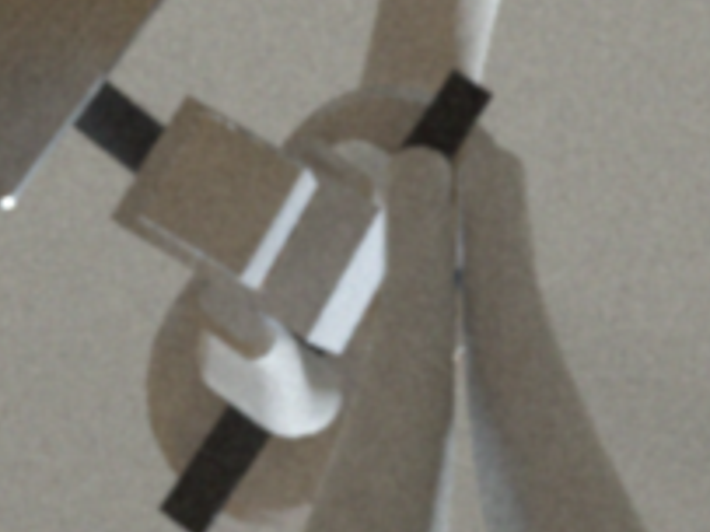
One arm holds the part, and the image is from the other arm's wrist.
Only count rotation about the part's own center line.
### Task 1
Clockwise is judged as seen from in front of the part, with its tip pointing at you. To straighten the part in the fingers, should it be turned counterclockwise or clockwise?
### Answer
clockwise
